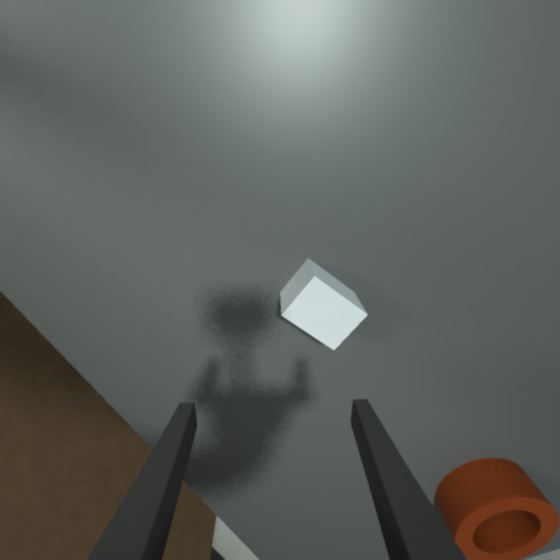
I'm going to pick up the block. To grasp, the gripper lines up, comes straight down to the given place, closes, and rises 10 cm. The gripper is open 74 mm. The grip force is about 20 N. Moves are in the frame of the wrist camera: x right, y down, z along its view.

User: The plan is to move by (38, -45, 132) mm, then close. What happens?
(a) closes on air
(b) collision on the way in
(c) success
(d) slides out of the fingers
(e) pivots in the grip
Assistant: c

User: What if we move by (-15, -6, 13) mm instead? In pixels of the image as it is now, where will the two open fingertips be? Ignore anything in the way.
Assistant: (172, 392) and (316, 389)

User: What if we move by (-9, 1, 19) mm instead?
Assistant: (188, 401) and (326, 398)

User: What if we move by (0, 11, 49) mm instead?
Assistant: (216, 398) and (334, 395)

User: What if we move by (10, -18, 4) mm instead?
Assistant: (219, 372) and (371, 370)

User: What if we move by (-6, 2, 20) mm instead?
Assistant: (195, 401) and (332, 398)

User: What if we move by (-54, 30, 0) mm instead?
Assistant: (81, 477) and (237, 474)

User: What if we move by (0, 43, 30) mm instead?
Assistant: (210, 467) and (339, 463)

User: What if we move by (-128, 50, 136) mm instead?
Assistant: (93, 406) and (176, 405)
